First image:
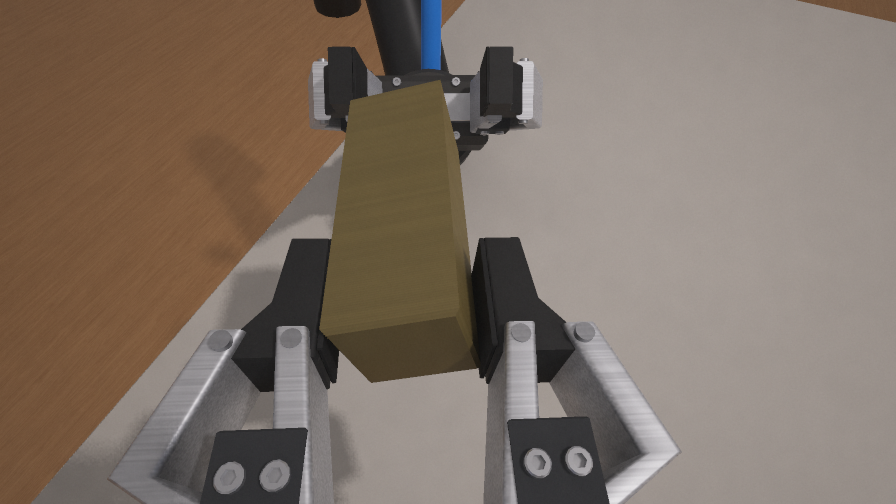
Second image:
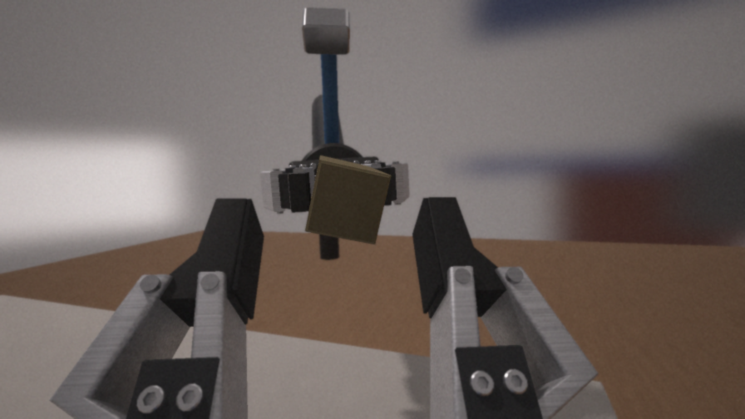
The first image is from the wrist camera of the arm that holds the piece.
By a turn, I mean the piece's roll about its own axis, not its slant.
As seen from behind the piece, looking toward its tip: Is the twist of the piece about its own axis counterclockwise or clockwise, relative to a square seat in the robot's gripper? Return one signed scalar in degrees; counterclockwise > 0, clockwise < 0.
+15.8

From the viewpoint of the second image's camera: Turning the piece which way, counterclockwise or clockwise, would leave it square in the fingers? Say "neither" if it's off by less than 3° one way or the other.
Counterclockwise

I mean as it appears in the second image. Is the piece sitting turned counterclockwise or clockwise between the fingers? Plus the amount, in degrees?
Clockwise, 15.8°

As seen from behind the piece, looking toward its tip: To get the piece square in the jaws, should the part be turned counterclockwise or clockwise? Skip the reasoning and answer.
Clockwise
